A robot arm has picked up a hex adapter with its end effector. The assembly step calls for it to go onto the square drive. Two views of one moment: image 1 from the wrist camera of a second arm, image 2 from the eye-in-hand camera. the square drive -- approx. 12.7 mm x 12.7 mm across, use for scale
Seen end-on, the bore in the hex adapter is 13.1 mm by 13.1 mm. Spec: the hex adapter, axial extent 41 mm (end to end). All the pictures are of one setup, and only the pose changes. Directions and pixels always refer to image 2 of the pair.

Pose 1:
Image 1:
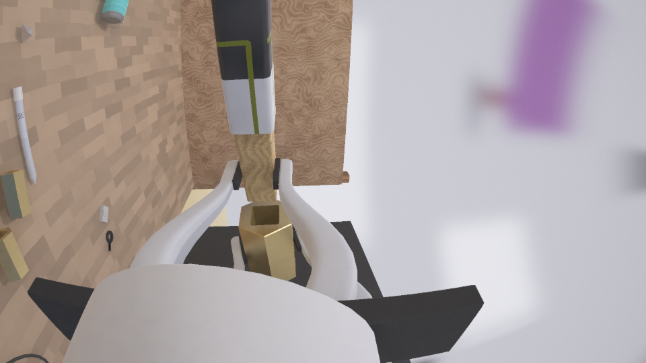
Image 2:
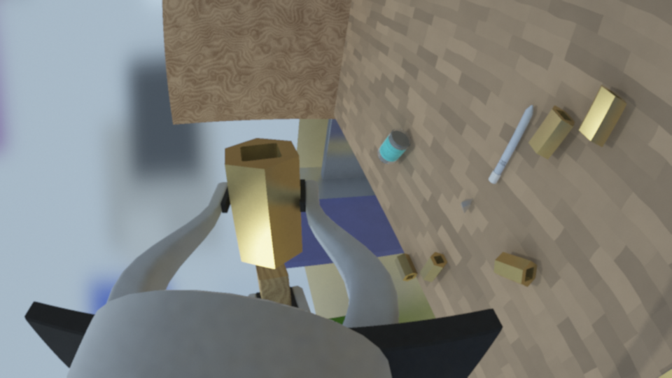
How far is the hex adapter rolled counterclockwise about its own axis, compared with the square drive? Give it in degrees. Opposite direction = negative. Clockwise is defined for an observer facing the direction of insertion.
-2

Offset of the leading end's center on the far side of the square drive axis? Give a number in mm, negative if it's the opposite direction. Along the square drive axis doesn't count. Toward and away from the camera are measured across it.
-3.2

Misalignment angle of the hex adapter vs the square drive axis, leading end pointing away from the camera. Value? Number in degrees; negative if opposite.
10

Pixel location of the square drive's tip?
(271,269)

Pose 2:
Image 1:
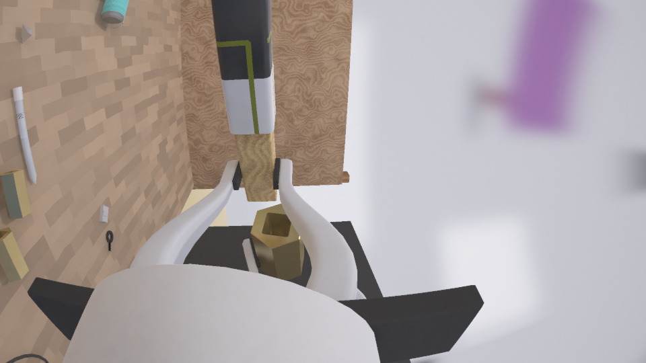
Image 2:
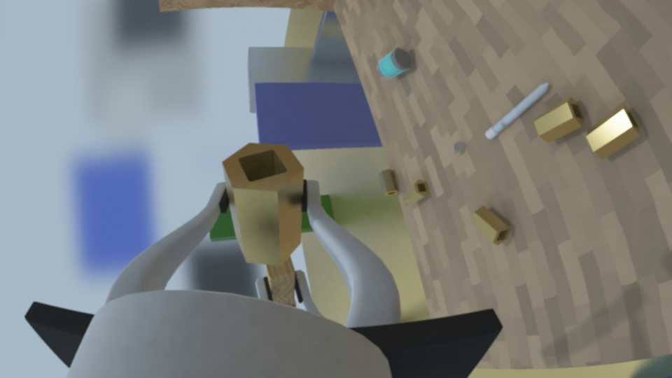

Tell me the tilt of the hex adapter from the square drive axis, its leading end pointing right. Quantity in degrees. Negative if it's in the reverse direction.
1

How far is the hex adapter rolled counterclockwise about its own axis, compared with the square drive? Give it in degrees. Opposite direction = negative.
10

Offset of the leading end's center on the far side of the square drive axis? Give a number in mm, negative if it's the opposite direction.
-3.0

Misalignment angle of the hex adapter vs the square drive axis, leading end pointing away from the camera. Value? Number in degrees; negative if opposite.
0

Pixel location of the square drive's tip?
(279,264)

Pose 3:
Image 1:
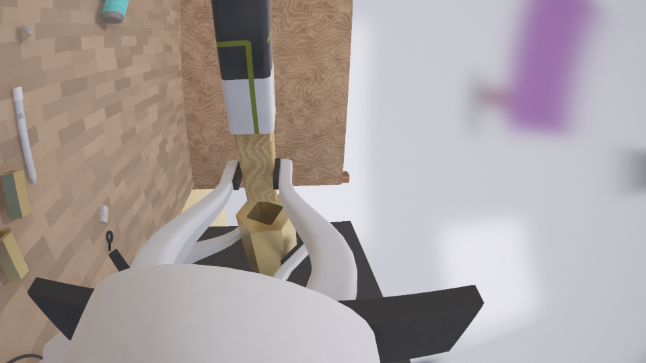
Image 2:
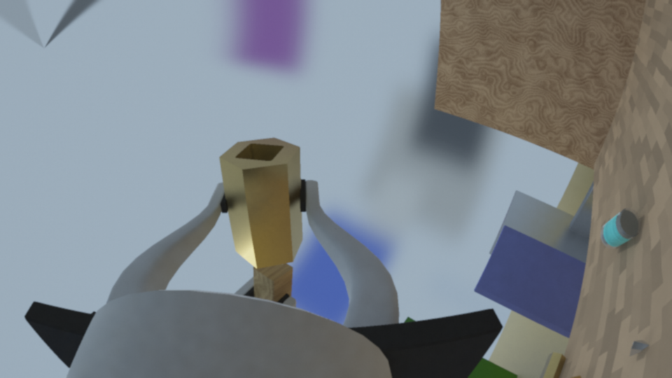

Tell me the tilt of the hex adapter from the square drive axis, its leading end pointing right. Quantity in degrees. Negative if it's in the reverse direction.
6

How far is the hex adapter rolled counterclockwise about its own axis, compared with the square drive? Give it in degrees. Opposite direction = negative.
25

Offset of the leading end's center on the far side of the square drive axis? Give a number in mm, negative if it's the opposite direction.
-1.8

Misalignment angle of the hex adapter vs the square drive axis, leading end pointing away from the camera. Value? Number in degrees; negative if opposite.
5

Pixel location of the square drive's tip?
(273,267)

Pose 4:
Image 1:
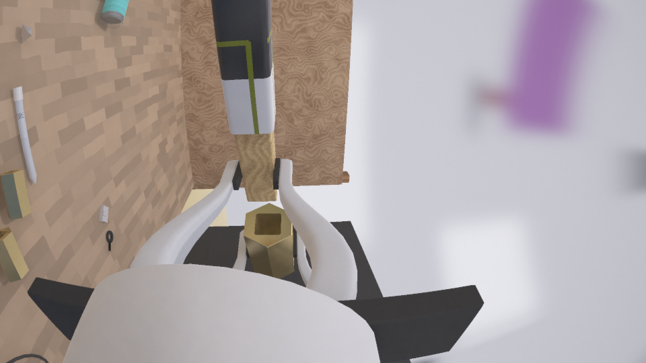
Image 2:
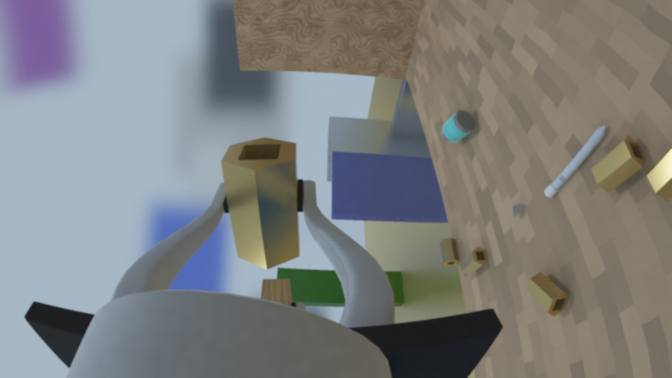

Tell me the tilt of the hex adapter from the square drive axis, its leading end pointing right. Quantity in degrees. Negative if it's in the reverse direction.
0

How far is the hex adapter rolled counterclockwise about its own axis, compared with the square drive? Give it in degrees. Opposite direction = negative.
0

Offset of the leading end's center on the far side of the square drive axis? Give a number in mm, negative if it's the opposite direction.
0.0

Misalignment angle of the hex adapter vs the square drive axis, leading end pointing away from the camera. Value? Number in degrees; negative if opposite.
0

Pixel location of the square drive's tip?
(275,288)
